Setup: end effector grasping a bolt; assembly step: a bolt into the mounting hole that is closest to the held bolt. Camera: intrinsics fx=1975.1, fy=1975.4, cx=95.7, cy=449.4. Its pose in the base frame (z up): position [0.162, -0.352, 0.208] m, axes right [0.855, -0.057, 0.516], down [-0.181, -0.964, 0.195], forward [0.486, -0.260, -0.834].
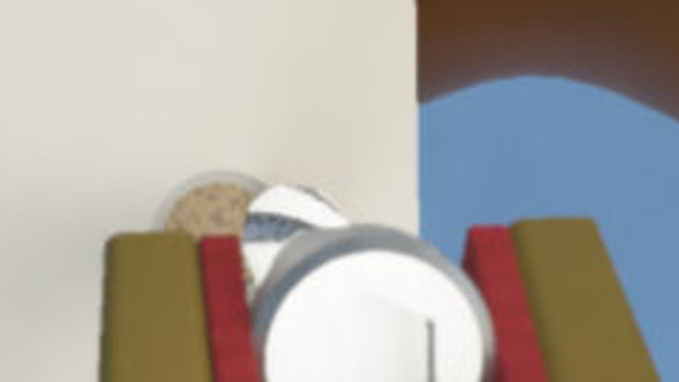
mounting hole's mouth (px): (220, 241)
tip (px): (291, 234)
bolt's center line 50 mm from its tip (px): (361, 341)
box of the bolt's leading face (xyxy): [242, 185, 340, 283]
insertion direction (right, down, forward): [-0.10, -0.25, 0.96]
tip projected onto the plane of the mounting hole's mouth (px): (290, 233)
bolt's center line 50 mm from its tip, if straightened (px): (474, 373)
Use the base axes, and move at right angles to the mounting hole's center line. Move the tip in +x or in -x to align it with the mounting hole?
-x
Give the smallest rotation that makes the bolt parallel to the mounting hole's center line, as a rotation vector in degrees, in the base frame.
[2, 7, 1]
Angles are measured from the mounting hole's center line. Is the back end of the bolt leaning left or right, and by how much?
Left, 7°
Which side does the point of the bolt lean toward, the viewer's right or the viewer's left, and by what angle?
The viewer's right, 7°
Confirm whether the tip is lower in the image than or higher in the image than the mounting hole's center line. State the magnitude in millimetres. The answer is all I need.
higher, 0.6 mm
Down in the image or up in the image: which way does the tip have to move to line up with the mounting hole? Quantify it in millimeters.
down, 0.6 mm
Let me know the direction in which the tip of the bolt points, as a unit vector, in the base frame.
[0.53, -0.04, -0.85]
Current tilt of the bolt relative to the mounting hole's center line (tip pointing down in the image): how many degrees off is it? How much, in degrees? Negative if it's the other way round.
2
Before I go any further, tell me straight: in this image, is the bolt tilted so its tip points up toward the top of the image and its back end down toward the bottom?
No
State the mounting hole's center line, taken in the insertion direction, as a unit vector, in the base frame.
[0.43, 0.00, -0.90]
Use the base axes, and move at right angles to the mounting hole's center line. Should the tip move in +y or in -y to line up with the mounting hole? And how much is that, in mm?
-y, 0.2 mm
